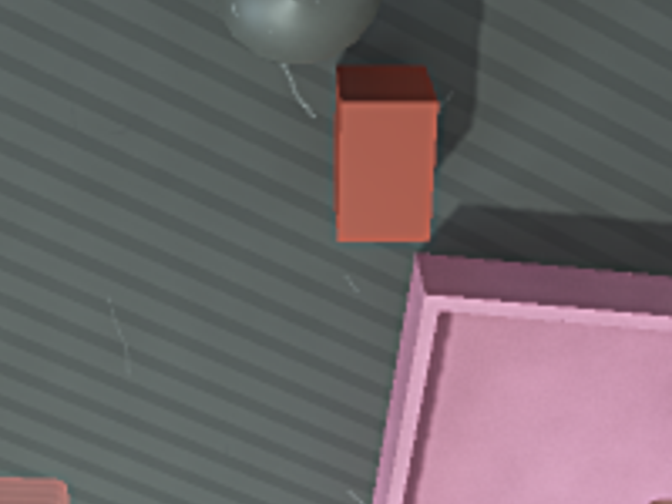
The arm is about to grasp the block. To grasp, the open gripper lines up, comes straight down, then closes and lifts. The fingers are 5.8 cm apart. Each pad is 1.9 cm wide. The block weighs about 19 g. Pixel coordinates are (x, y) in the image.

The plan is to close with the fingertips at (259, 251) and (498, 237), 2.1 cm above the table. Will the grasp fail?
No
